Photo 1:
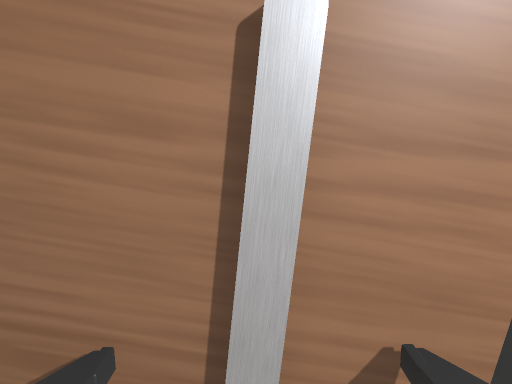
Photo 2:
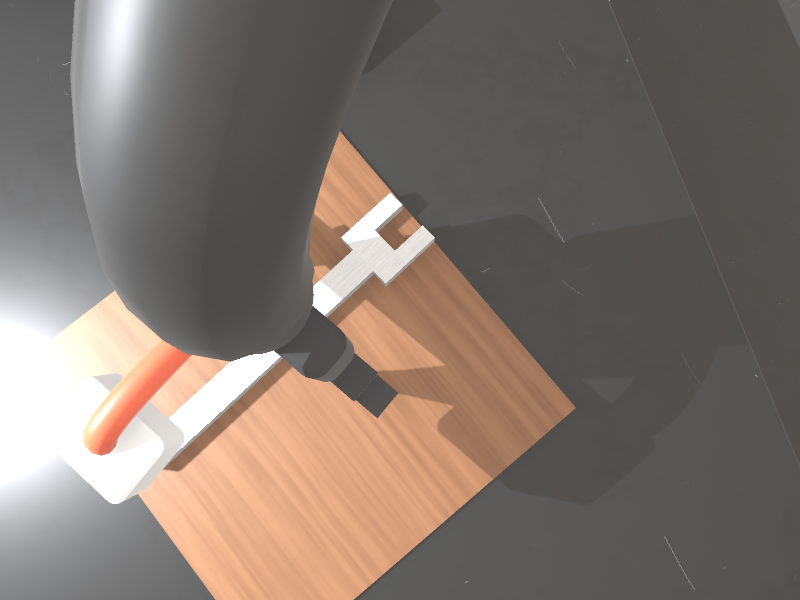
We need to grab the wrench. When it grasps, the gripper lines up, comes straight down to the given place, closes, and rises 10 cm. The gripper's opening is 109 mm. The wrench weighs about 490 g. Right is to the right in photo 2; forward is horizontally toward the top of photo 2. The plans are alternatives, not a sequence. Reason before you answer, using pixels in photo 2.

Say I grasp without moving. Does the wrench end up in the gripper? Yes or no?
Open fingertips: (233, 272) and (355, 376)
Their height above the table: 6 mm
Way in: clear.
The fingers overlap it by 5 mm from their tips.
Width at the pads: 20 mm
Once gripped, the pads press on it about 5° from head-on.
Weight: about 490 g
Center of mass: (295, 324), 1 mm horizontally from the middle of where it's gripped
The pads can hold that.
Answer: Yes

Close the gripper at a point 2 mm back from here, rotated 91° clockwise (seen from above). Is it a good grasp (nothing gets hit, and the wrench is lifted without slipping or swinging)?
Open fingertips: (238, 388) and (348, 265)
Their height above the table: 7 mm
Way in: a finger hits the wrench at (353, 267).
Answer: No.

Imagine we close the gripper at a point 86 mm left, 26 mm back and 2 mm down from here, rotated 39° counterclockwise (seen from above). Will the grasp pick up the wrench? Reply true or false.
Open fingertips: (81, 361) and (245, 365)
Their height above the table: 4 mm
Way in: a finger hits the wrench at (243, 371).
Answer: false

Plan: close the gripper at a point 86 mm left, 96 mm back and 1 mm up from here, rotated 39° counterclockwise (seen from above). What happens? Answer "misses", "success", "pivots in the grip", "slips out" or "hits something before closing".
Open fingertips: (72, 470) and (241, 473)
Their height above the table: 7 mm
Way in: clear.
The fingers overlap it by 5 mm from their tips.
They meet a corner or a slope.
That's too steep for friction to hold.
Answer: slips out

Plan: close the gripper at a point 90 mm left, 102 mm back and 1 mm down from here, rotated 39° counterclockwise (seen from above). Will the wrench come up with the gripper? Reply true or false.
Open fingertips: (65, 480) and (234, 483)
Their height above the table: 5 mm
Way in: clear.
Between the pads: nothing. They close 4 mm to the side of it.
Answer: false
